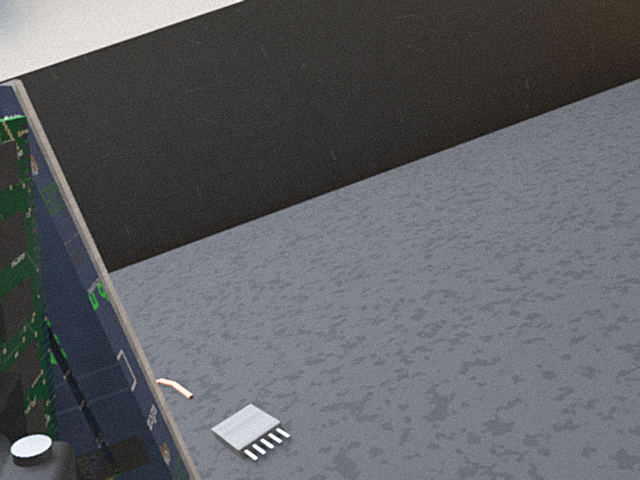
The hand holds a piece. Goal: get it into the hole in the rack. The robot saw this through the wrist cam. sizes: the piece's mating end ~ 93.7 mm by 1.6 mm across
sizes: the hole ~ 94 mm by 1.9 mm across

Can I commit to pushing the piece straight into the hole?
No. Turn the piece 19.8° counterclockwise, as seen from its tail end. Move the piece 4.8 mm left and 3.8 mm toward the bottom of the picture. Then push it straight in.
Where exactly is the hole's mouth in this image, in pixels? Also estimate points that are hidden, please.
(40, 322)
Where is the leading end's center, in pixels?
(44, 324)
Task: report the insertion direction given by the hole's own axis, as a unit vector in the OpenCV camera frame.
[-0.11, -0.24, 0.97]
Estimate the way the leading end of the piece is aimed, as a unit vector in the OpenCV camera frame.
[-0.10, -0.27, 0.96]
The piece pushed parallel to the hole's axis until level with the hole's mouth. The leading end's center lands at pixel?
(59, 307)
